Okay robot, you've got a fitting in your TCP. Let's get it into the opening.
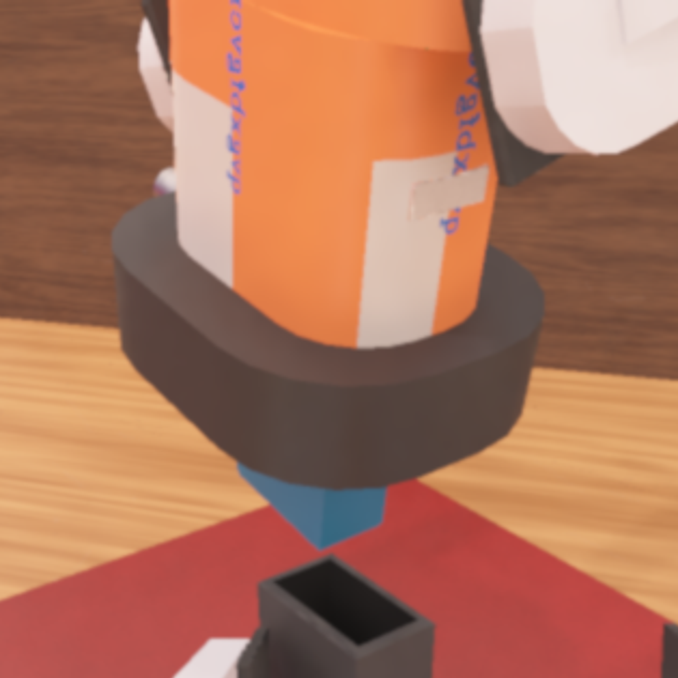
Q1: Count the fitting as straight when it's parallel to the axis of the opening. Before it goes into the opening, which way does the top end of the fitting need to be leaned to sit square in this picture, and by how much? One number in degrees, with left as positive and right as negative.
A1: 4°
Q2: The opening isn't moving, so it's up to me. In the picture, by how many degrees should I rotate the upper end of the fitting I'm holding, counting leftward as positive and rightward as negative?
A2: 4°
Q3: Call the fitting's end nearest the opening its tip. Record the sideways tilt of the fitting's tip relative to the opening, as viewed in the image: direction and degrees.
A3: Left, 4°
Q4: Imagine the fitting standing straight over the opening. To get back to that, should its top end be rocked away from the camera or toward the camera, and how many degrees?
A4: Away from the camera, 10 degrees.
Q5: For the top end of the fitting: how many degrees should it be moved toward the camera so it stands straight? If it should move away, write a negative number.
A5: -10°
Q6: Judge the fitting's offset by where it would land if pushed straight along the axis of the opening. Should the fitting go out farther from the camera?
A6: No
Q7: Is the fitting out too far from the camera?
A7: Yes
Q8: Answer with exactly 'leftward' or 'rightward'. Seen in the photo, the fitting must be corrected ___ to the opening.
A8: rightward
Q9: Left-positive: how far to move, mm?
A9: -4.4 mm
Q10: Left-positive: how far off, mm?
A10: 4.4 mm
